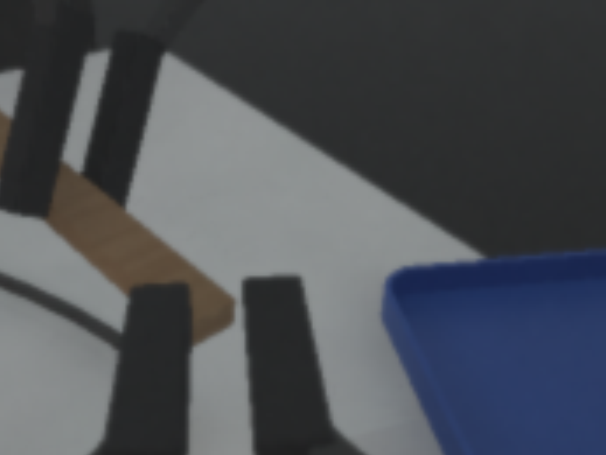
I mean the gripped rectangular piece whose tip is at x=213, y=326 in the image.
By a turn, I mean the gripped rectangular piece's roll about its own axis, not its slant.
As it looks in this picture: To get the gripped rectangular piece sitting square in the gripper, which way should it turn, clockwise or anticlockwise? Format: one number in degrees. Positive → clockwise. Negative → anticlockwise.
31
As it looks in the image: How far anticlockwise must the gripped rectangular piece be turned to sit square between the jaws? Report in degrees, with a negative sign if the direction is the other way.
-31
